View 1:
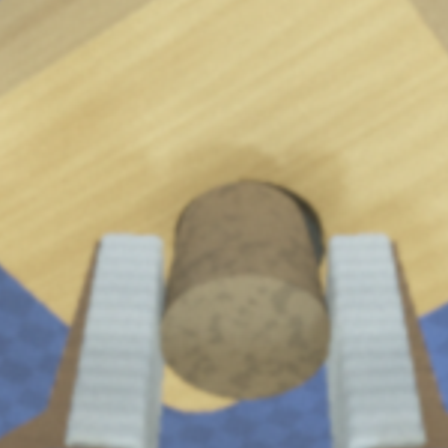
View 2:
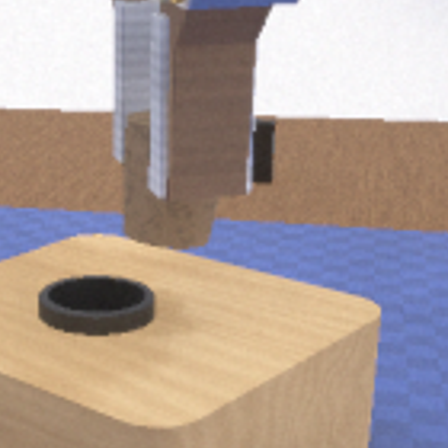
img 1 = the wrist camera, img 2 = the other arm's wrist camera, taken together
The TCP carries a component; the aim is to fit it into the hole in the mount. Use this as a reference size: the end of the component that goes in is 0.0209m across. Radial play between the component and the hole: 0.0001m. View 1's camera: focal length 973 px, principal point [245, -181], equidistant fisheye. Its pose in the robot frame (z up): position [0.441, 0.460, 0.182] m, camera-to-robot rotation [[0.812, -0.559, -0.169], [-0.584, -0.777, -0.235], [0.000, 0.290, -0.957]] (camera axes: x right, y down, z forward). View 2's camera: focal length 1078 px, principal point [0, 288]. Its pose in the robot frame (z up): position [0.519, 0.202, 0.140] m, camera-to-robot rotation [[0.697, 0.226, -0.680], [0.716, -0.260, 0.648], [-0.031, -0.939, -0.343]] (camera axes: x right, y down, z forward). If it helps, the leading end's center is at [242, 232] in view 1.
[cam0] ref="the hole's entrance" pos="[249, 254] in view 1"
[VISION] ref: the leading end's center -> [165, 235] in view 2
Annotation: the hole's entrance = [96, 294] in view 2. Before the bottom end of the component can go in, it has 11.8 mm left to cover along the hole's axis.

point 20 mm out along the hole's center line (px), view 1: [249, 340]
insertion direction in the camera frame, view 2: [0.03, 0.94, 0.34]
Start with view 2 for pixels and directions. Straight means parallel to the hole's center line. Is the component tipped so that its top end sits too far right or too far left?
right
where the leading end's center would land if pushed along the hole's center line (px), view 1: [242, 184]
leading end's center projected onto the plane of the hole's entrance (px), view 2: [164, 286]
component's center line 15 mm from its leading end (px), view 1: [244, 294]
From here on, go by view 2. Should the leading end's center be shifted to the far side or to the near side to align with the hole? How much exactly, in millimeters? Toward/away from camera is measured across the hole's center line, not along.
5.1 mm to the near side
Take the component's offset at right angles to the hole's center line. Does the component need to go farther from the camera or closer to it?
Closer to the camera, by 5.1 mm.
